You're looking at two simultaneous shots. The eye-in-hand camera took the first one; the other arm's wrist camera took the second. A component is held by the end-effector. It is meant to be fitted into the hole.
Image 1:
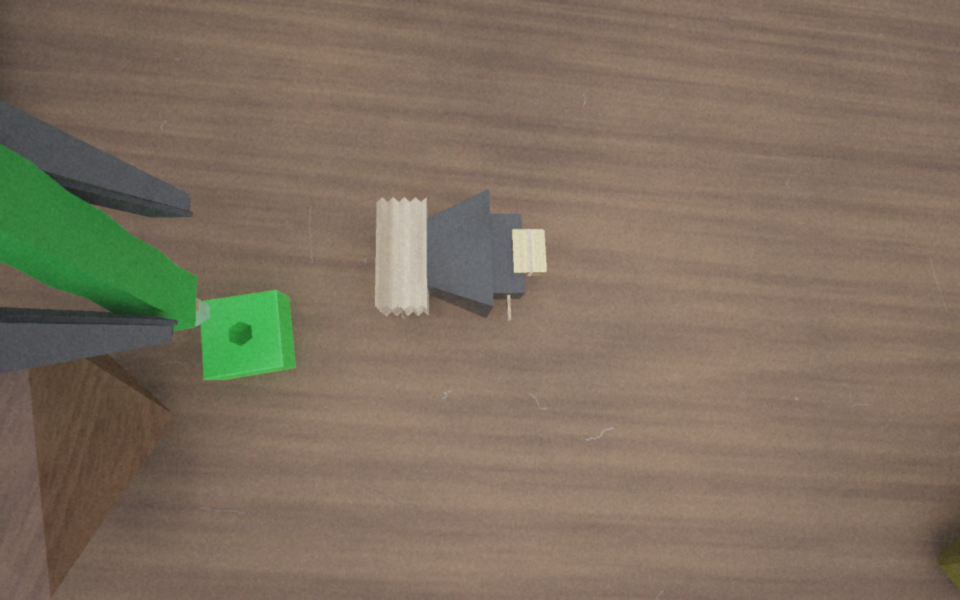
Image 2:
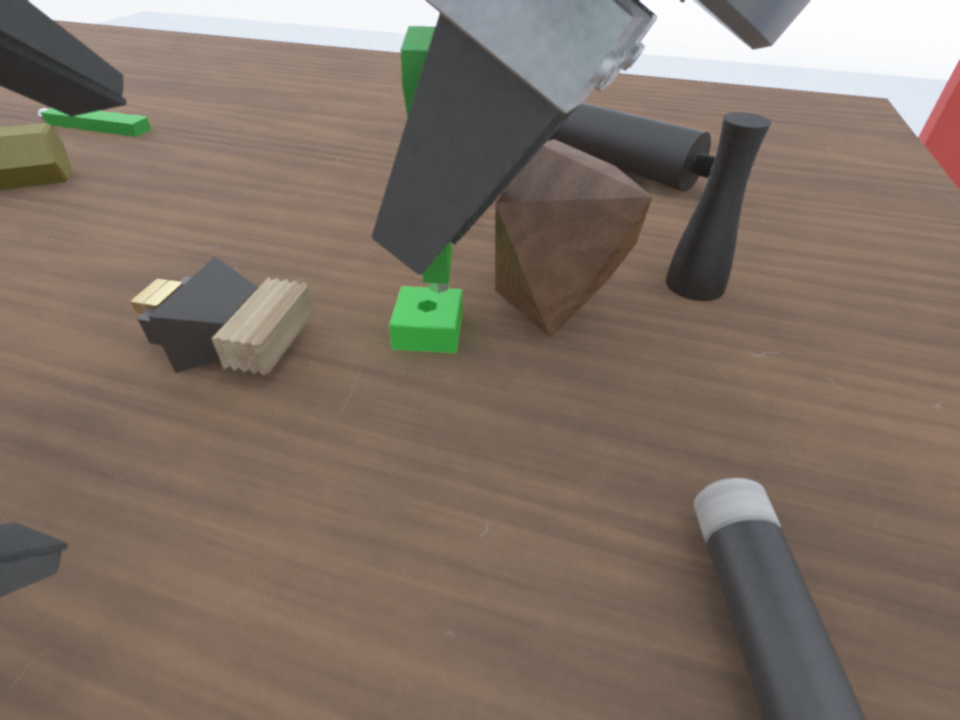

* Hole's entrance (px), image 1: [240, 333]
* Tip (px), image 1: [197, 314]
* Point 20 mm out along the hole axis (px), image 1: [195, 322]
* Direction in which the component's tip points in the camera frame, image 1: [-0.03, 0.35, 0.93]
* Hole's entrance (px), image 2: [427, 305]
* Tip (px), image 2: [439, 286]
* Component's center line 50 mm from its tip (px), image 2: [427, 118]
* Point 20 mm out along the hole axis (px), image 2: [423, 248]
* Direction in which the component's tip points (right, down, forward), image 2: [-0.01, 0.62, 0.78]
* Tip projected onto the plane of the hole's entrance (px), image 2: [440, 315]
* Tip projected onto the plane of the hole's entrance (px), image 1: [220, 320]

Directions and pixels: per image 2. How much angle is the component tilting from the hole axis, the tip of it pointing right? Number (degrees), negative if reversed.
1

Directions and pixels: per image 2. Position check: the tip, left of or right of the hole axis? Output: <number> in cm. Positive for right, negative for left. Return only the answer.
0.4

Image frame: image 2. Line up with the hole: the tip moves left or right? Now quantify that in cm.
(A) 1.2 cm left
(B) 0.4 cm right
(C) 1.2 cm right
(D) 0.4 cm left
D

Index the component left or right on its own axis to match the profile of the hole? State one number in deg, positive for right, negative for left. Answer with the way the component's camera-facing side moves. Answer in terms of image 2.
-1

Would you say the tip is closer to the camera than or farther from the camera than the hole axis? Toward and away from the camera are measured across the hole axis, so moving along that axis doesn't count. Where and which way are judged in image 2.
Closer

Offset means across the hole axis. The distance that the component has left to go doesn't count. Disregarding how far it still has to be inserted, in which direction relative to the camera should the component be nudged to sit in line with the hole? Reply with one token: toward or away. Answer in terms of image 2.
away

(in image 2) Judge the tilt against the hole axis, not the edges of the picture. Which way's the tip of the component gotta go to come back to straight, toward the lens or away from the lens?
Toward

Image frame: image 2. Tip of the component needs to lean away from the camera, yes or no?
No

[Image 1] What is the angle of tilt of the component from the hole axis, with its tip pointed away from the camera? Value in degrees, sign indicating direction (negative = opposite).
-4

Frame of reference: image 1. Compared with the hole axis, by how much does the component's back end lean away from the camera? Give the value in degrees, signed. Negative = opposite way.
4

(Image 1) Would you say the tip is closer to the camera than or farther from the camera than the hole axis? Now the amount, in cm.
Farther, 0.6 cm

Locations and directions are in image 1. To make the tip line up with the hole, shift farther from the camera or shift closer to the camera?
Closer
